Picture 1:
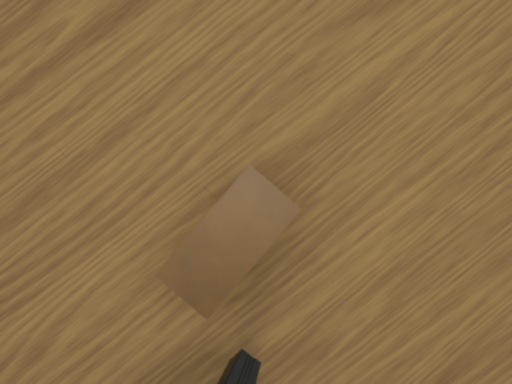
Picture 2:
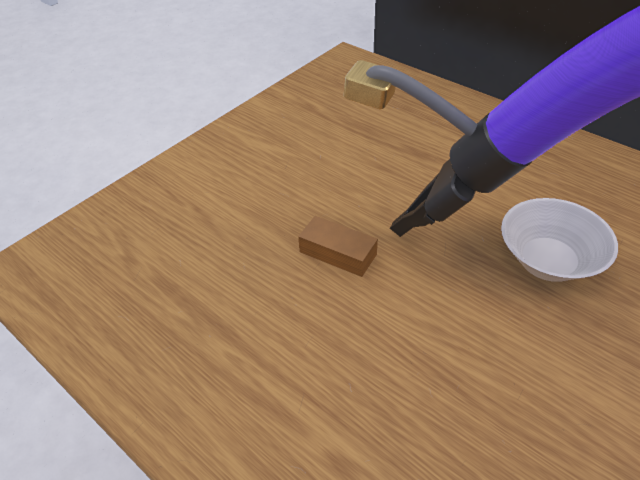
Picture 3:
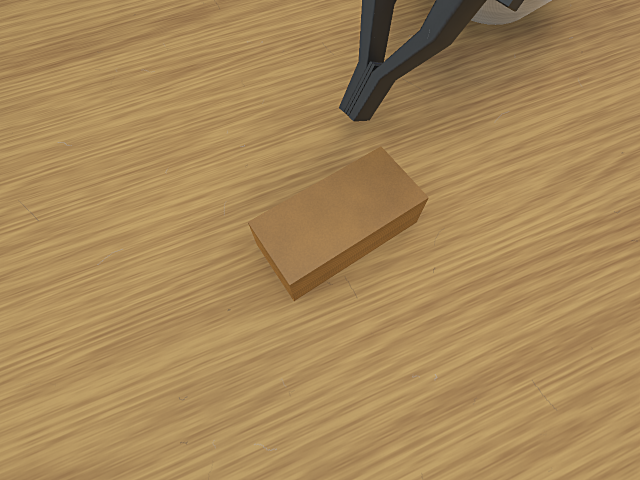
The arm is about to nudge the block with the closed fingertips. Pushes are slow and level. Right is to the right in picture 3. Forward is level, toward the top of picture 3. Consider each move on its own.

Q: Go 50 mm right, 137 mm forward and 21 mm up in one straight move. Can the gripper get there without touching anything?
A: No.

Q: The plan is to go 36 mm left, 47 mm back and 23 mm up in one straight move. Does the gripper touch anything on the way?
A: No.

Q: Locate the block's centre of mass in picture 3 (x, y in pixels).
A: [338, 222]

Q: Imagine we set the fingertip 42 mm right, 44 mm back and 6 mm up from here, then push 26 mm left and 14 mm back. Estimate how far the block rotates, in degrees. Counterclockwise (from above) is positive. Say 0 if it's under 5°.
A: 0

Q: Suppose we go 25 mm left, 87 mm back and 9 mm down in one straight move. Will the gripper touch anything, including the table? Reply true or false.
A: true

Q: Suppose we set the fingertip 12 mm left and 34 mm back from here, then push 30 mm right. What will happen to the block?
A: It slides, and turns clockwise by about 10° (seen from above).

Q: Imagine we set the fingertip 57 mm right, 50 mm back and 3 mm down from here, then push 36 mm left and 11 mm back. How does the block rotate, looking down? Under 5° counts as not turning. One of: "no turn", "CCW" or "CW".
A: no turn

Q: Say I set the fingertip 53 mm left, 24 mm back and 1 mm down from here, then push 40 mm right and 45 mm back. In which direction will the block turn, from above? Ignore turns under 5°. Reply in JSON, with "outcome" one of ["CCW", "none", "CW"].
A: {"outcome": "none"}

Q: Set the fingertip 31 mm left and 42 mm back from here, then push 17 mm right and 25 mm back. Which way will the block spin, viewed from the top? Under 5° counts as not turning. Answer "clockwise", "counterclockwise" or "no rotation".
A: no rotation
